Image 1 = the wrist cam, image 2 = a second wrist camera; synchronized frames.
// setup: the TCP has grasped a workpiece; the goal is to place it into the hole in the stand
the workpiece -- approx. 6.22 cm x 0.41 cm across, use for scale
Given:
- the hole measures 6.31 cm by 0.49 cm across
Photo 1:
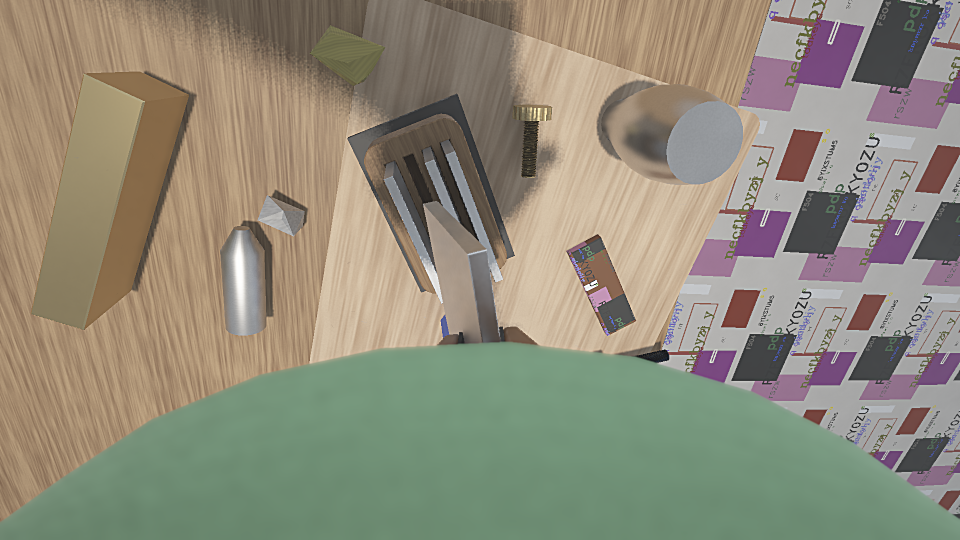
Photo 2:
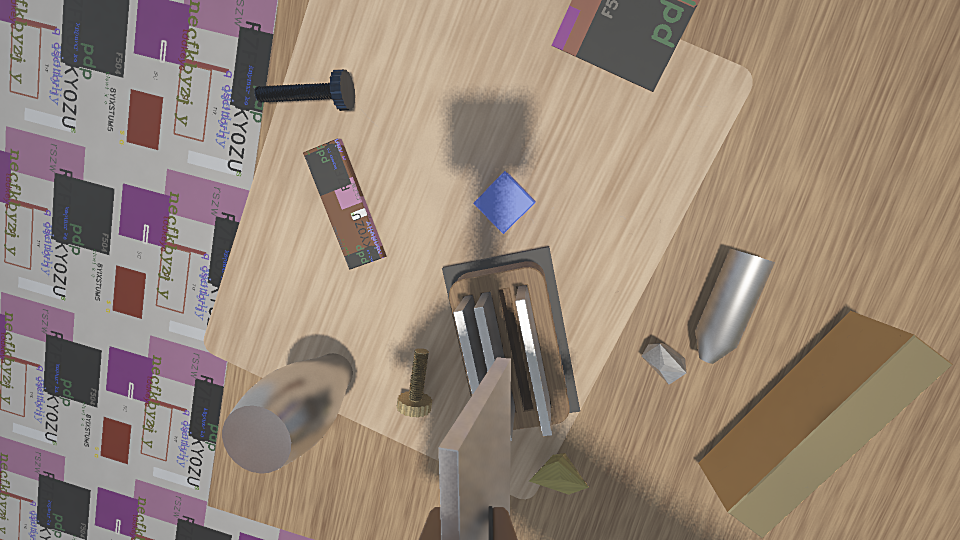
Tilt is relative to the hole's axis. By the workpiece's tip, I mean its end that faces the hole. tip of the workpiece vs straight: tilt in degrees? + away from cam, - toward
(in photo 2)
-3°
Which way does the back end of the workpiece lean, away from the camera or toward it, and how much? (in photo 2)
Away from the camera, 3 degrees.
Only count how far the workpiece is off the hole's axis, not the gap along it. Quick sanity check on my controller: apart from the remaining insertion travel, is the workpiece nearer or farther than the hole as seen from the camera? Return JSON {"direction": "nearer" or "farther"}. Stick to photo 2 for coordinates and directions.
{"direction": "farther"}
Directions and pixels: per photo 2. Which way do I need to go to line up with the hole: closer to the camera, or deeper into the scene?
Closer to the camera.
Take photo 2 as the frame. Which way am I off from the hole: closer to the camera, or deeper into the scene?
Deeper into the scene.
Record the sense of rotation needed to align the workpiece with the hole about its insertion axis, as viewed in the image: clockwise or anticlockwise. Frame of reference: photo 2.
anticlockwise
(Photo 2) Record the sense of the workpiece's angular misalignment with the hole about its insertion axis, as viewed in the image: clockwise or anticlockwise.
clockwise
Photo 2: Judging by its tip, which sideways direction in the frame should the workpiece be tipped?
Left
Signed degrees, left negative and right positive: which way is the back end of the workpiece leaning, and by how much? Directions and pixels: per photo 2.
-9°
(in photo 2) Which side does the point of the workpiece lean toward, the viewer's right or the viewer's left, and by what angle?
The viewer's right, 9°
